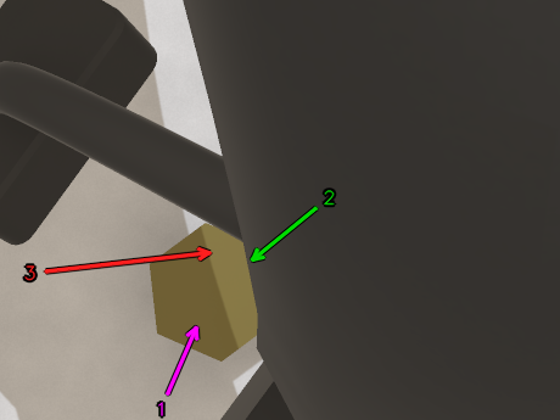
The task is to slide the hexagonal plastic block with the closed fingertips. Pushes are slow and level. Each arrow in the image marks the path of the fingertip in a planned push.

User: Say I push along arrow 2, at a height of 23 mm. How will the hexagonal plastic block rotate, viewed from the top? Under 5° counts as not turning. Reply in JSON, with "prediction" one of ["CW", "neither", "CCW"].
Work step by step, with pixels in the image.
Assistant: The push goes from [315, 208] to [252, 259].
In the image, it goes mostly left.
The center of mass is at [213, 292].
The push's line passes through the center of mass.
Pushing left, through the center of mass, slides it with almost no turn.
Answer: {"prediction": "neither"}
